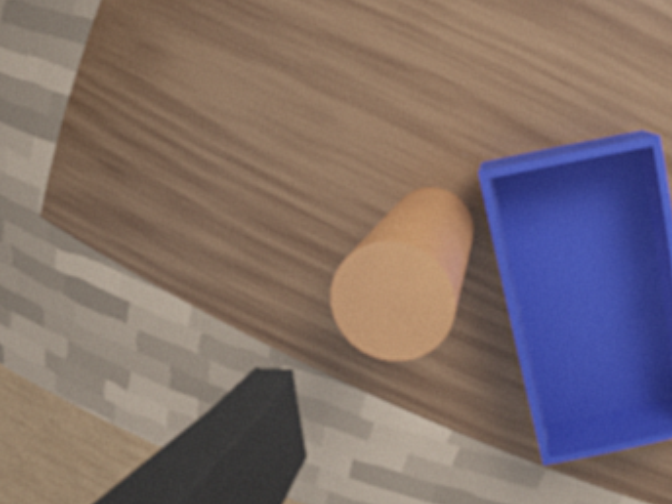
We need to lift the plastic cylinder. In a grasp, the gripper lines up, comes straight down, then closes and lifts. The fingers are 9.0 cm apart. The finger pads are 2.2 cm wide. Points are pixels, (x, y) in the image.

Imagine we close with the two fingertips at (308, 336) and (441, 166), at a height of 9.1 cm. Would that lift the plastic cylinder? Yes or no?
Yes
